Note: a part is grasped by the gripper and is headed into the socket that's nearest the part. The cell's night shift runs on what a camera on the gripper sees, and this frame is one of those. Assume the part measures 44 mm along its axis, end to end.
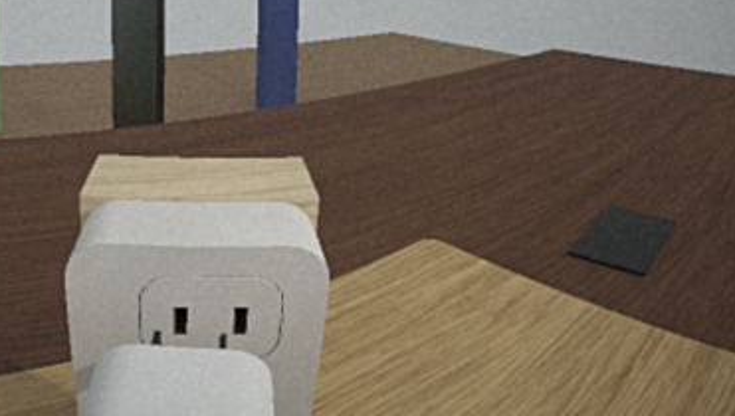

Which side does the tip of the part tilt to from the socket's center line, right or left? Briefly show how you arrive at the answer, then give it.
Tip at (190, 343)
20 mm back along its center line: (181, 410)
If it were straight, that would be at (187, 410)
The difference has a component of 5.9 px left
At about 5.95 px/mm, that's 5.9 / 5.95 = 1.0 mm
Its rear end leans asin(1.0 / 20) = 3° that way, so its tip points right
So: right
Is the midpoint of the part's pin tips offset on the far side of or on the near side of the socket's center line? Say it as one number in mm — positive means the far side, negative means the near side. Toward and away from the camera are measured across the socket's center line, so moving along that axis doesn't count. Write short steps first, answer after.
Tip at (190, 343), socket at (210, 321)
Gap along the axis ≈ 10.3 mm
Pushed straight in, it lands at (191, 314)
Its miss has a component of 7.0 px to the near side
Scale that way ≈ 3.58 px/mm
Offset = 7.0 / 3.58 = 2.0 mm
So: -2.0
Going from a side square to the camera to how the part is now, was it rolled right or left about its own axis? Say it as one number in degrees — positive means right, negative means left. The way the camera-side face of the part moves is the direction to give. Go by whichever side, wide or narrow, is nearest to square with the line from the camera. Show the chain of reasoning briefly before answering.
Across its tip, its midline runs from (154, 340) to (226, 344)
Square to the camera, that would run from (154, 338) to (226, 346)
So it's rolled about 4° left
So: -4
